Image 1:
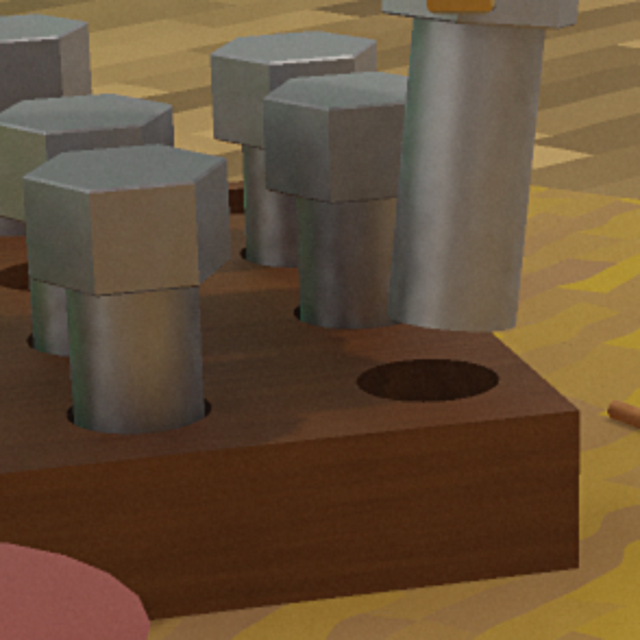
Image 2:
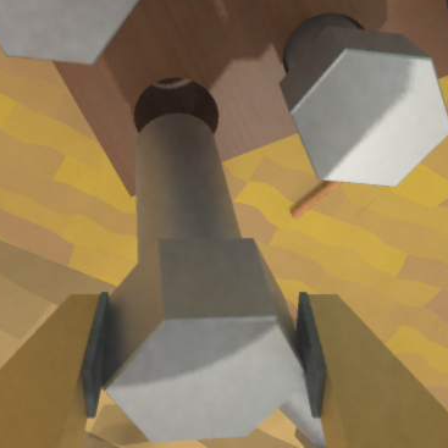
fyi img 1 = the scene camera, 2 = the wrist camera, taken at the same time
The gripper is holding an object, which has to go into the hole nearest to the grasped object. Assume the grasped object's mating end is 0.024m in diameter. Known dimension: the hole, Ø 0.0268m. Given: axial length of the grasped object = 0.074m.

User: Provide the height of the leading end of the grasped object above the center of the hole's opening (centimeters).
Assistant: 1.18 cm
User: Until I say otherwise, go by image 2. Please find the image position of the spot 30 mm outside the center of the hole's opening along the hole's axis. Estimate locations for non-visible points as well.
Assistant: [170, 166]
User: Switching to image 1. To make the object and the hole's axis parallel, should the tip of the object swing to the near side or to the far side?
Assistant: Far side
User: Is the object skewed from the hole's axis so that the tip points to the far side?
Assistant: No
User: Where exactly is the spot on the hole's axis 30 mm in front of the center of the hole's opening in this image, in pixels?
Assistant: [425, 223]
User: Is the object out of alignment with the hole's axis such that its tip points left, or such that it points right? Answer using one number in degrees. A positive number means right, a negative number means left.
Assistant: -6
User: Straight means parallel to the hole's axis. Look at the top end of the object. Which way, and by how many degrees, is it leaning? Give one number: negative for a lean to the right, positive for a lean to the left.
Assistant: -6°
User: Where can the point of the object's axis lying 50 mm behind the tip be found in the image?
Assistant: [477, 46]
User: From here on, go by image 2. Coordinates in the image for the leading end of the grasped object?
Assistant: [175, 148]
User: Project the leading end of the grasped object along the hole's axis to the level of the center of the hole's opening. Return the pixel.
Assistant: [177, 130]
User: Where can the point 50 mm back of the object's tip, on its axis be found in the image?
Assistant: [194, 278]
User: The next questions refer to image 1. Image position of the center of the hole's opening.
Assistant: [427, 380]
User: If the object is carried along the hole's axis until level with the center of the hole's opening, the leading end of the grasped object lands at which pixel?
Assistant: [452, 380]
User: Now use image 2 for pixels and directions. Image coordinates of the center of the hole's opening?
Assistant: [176, 117]
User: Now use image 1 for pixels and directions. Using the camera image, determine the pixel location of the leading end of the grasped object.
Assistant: [451, 319]
